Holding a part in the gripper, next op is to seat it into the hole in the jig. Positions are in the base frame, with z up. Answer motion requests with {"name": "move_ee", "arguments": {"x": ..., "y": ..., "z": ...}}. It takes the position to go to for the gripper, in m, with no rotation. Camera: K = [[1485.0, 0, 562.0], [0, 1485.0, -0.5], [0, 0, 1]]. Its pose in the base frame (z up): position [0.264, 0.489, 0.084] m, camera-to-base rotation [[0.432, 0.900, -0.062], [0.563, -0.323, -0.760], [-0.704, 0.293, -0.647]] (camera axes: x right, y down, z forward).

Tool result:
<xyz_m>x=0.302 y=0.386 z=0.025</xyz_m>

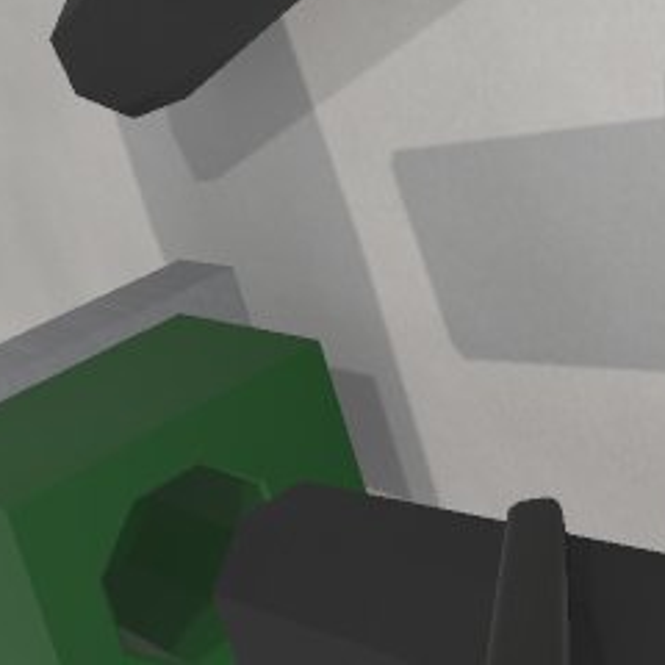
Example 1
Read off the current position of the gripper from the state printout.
x=0.302 y=0.386 z=0.025

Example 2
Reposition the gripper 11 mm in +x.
{"name": "move_ee", "arguments": {"x": 0.313, "y": 0.386, "z": 0.025}}
